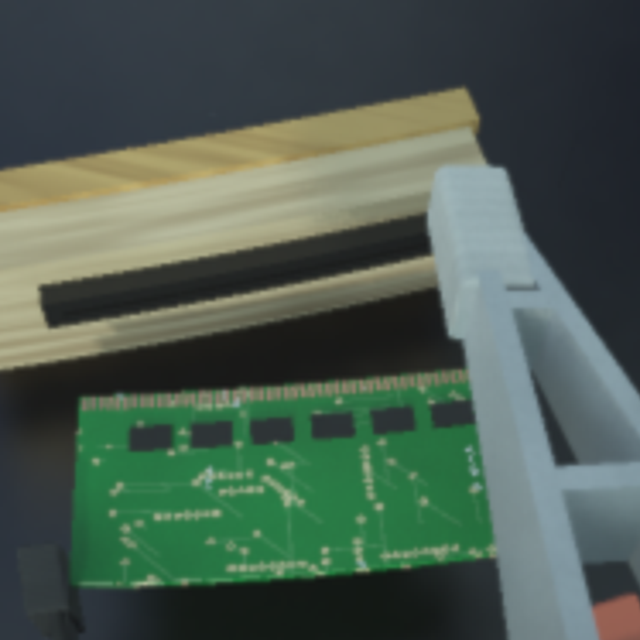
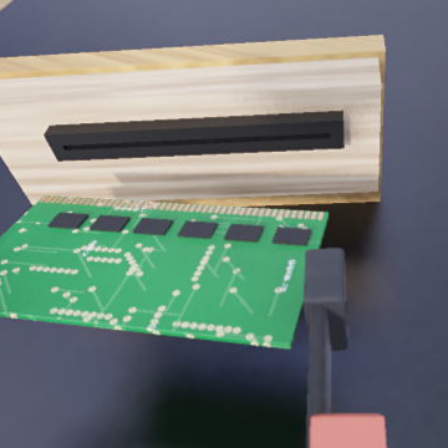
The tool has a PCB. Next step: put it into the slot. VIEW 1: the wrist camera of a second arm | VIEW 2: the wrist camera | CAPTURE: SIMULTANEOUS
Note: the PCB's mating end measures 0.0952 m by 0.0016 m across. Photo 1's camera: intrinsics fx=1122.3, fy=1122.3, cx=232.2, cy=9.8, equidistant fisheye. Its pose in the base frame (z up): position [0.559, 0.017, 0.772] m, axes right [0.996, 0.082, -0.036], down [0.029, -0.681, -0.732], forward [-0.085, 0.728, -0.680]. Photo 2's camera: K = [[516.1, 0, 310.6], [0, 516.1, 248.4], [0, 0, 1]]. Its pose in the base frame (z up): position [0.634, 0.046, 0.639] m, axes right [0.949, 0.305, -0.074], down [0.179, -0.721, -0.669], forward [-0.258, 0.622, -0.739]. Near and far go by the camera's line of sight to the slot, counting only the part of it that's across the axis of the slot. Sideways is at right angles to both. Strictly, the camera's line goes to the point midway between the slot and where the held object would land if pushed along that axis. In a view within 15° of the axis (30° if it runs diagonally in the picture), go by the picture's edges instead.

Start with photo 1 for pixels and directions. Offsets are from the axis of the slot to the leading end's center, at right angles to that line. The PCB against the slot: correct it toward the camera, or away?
toward the camera
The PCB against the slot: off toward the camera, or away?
away
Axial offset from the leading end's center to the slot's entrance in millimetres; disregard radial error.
30.8 mm
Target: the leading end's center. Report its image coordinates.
x=278, y=387
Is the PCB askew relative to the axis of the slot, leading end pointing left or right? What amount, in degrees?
Right, 8 degrees
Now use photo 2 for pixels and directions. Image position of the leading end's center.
x=179, y=205
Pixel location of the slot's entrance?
x=194, y=142
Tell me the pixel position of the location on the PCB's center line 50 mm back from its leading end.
x=99, y=322
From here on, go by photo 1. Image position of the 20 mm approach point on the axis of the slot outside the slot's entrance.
x=267, y=347
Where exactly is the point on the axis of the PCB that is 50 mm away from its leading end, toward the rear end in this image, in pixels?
x=294, y=571
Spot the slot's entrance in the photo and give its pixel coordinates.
x=249, y=281
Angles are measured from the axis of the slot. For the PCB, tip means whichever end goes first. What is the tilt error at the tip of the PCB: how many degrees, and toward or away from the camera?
10° away from the camera
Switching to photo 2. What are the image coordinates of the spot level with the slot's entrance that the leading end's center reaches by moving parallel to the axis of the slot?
x=196, y=145
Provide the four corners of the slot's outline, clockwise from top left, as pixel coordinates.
x=67, y=145, x=324, y=133, x=324, y=138, x=69, y=150
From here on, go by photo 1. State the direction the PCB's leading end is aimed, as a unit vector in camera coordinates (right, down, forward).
[-0.04, -0.56, 0.83]
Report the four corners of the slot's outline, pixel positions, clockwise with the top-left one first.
x=69, y=311, x=423, y=243, x=422, y=247, x=70, y=315
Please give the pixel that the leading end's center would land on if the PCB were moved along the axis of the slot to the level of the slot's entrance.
x=251, y=284
